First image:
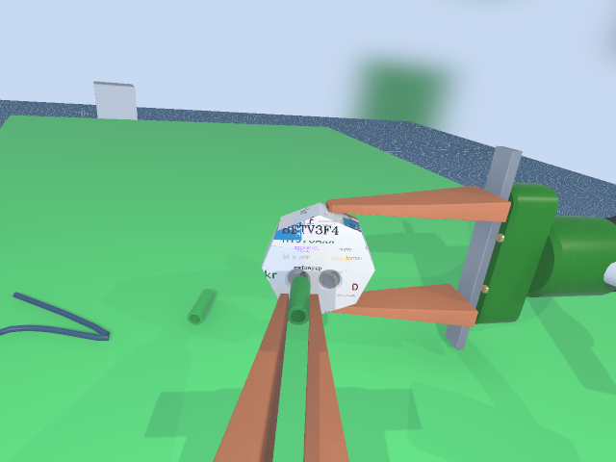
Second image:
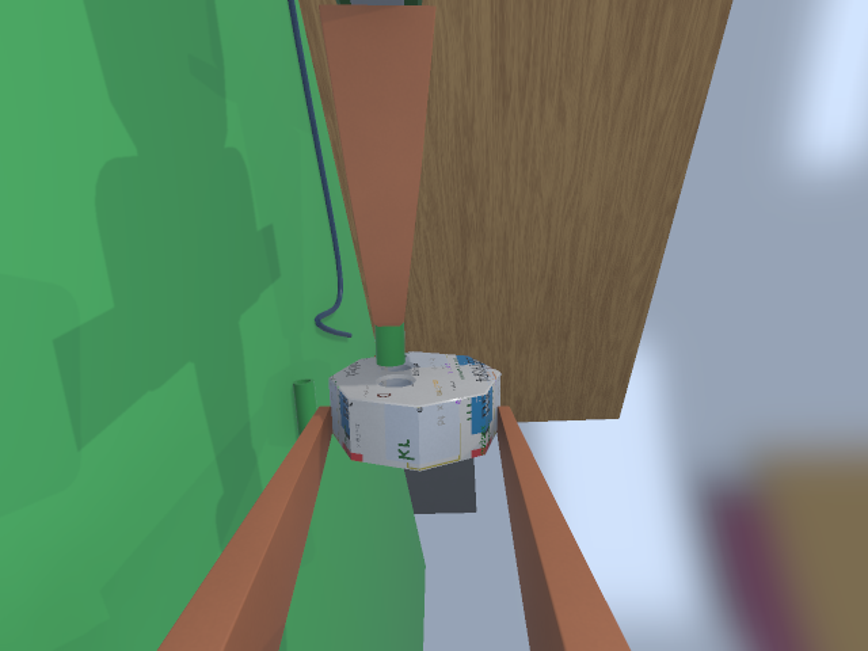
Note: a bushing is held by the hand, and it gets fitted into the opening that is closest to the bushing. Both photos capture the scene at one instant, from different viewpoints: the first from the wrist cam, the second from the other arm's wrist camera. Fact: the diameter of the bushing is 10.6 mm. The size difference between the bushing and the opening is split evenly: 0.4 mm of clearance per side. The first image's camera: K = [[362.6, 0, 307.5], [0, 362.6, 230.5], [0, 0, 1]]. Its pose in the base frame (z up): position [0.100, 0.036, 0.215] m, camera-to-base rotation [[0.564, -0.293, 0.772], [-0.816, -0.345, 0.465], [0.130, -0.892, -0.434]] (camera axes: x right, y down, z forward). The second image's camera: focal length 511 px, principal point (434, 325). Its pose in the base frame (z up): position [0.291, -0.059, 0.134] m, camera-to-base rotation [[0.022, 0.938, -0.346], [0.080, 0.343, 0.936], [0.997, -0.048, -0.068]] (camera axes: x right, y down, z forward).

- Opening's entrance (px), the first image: (297, 279)
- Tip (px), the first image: (300, 284)
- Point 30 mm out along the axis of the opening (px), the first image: (294, 313)
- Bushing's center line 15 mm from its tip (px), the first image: (299, 300)
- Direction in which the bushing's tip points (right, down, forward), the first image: [0.03, -0.39, 0.92]
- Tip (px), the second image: (390, 362)
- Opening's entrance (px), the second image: (396, 365)
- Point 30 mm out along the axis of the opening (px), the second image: (393, 284)
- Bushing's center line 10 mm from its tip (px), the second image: (389, 335)
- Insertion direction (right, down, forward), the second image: [0.01, 0.98, 0.22]
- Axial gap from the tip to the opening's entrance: 1.9 mm
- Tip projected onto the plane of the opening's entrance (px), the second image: (390, 367)
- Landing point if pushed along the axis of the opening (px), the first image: (300, 283)
